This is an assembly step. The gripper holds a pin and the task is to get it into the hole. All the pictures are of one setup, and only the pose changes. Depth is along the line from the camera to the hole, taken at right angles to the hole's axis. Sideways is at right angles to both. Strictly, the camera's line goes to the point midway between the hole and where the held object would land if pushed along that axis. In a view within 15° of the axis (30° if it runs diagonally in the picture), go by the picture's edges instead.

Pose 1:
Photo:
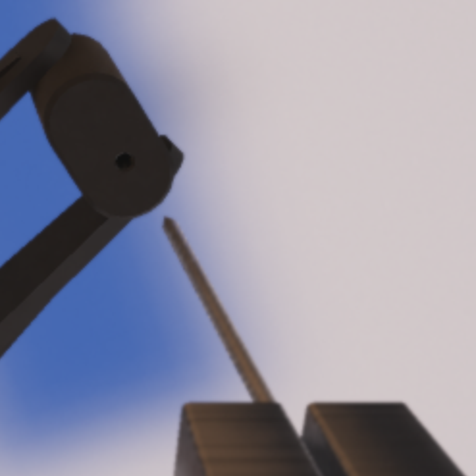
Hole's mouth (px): (124, 162)

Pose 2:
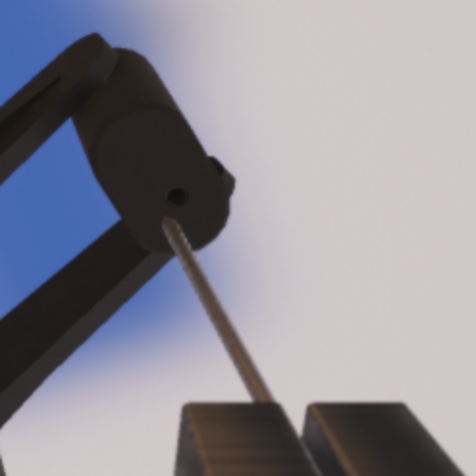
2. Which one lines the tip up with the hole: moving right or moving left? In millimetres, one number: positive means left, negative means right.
-2.5
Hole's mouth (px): (177, 197)

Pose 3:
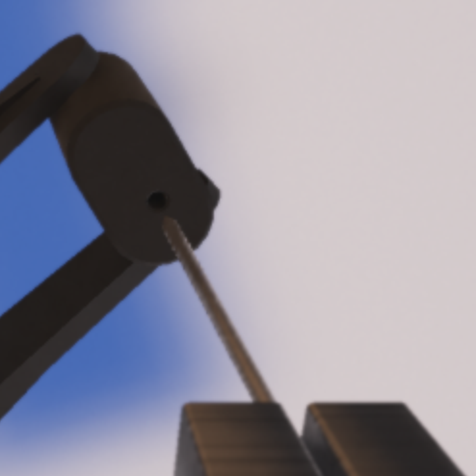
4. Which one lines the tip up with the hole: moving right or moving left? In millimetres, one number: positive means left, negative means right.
-0.1
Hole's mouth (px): (157, 201)

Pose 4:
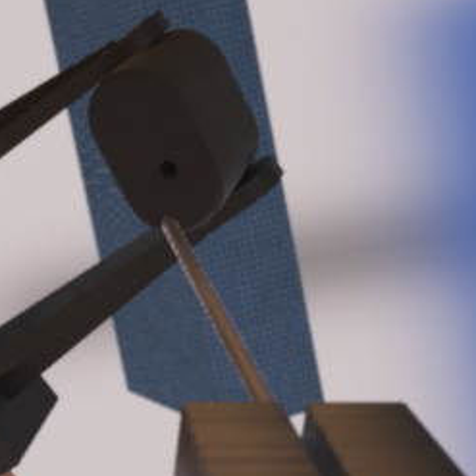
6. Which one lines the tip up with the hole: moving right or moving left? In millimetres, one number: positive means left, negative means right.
4.2
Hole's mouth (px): (167, 170)

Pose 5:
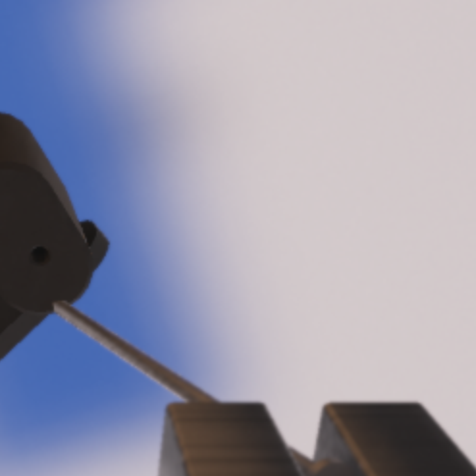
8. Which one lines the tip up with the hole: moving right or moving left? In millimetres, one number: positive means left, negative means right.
0.0
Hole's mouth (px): (39, 255)
